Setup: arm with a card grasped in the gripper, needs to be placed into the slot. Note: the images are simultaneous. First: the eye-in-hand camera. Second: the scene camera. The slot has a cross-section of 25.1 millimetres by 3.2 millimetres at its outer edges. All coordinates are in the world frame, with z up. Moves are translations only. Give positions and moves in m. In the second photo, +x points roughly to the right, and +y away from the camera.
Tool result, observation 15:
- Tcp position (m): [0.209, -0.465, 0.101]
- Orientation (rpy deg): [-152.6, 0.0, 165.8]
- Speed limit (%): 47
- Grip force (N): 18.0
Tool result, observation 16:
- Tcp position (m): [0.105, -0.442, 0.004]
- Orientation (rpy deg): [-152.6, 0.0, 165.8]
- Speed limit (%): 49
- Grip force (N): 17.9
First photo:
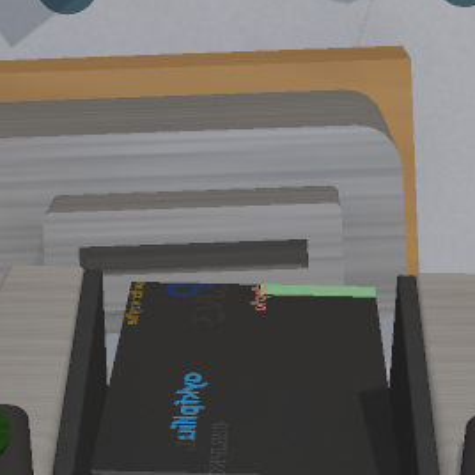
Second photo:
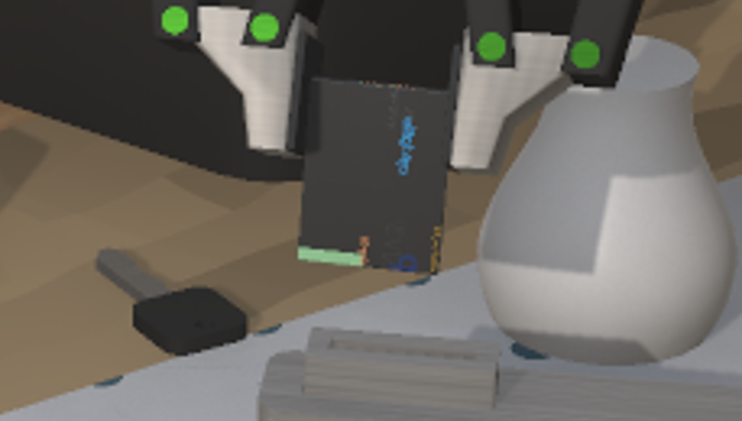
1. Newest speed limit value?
49%
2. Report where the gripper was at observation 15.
[0.209, -0.465, 0.101]
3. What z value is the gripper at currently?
0.004
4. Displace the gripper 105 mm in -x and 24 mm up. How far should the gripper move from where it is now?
[-0.105, 0.000, 0.024]
